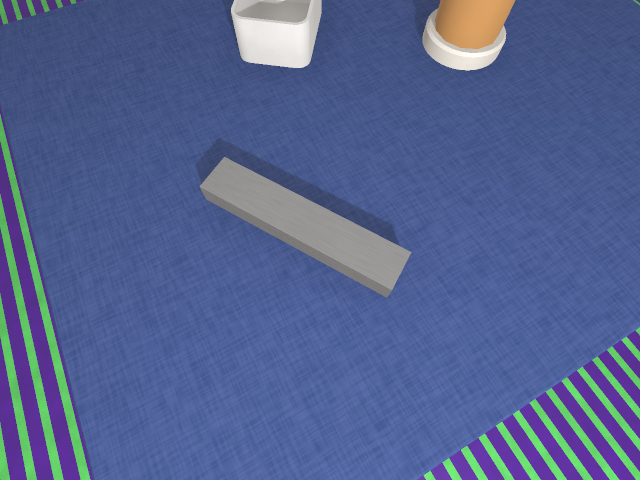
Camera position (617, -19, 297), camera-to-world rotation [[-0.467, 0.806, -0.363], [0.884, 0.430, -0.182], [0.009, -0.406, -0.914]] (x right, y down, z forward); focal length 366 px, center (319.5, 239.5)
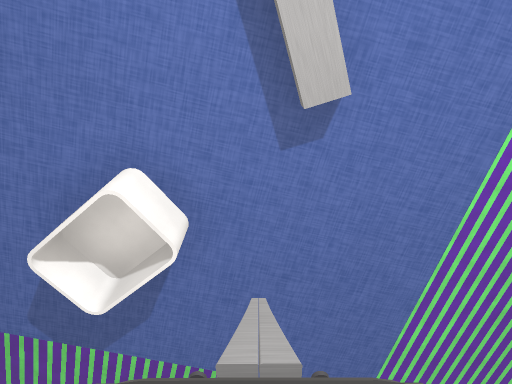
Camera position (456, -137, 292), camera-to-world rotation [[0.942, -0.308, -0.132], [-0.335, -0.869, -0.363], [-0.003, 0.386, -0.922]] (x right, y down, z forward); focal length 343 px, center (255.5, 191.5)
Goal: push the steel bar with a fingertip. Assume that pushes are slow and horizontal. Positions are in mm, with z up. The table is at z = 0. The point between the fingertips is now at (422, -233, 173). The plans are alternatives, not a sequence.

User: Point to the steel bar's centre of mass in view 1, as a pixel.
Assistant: (301, 224)

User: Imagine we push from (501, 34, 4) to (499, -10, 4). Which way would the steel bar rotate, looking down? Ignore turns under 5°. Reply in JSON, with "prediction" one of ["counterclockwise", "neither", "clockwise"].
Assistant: {"prediction": "neither"}

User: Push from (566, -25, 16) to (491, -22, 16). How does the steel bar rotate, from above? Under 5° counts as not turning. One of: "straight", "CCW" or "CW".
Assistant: CCW

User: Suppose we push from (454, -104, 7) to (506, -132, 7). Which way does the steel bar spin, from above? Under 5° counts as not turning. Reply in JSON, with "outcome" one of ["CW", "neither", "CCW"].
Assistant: {"outcome": "CCW"}

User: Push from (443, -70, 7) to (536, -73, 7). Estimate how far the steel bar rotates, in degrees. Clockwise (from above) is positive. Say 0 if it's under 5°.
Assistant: 36
